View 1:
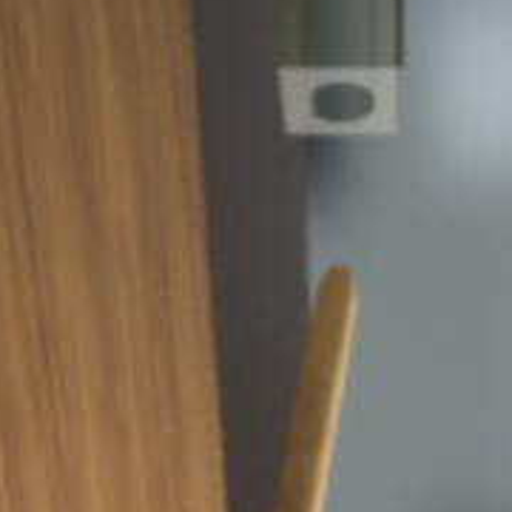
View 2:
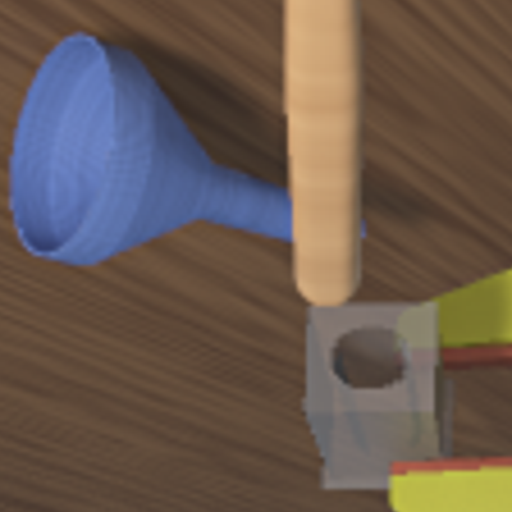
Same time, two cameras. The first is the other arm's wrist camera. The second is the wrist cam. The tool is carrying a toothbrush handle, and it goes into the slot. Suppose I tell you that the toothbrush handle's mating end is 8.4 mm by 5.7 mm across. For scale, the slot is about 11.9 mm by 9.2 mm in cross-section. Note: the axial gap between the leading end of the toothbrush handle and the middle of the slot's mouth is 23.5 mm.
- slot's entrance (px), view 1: (341, 103)
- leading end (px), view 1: (340, 272)
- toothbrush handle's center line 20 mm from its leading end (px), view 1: (316, 405)
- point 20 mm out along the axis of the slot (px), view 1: (341, 239)
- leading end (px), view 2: (328, 295)
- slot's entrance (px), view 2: (370, 357)
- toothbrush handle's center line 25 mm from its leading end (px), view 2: (326, 179)
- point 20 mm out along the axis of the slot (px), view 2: (358, 306)
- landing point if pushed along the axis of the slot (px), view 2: (345, 357)
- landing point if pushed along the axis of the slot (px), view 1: (340, 115)
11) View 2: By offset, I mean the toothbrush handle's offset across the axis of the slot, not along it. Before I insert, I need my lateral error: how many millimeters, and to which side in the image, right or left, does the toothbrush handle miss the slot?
3.5 mm, left
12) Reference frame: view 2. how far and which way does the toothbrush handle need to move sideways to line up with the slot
3.5 mm right
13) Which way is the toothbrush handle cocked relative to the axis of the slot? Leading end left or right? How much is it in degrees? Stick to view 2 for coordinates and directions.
left, 8°
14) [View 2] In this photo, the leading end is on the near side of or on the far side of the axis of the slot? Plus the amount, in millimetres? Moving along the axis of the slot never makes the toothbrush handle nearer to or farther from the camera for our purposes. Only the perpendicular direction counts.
far side, 1.1 mm
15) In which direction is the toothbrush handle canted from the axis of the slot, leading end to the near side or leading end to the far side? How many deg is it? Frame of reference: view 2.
near side, 8°
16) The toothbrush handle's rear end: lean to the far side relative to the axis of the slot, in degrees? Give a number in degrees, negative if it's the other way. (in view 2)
8
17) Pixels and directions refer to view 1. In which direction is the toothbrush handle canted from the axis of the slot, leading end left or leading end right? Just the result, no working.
right
